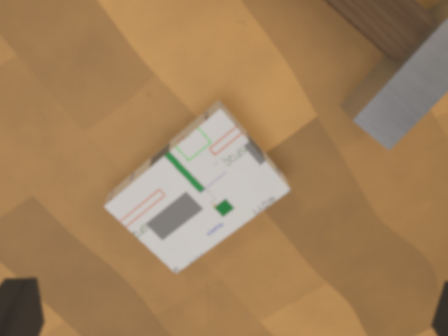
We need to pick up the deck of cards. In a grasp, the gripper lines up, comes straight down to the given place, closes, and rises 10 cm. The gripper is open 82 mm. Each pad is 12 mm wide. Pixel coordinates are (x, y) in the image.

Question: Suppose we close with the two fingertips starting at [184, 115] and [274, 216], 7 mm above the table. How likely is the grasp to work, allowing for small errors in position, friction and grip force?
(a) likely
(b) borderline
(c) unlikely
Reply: a
